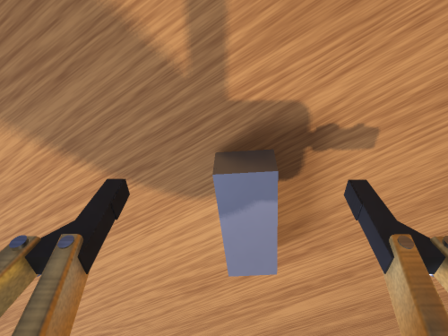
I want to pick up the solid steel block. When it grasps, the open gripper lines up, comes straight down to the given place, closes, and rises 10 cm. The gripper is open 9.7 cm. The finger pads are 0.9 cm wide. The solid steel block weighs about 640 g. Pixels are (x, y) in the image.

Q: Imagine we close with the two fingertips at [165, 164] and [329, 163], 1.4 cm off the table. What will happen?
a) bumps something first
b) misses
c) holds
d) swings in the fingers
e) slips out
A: d
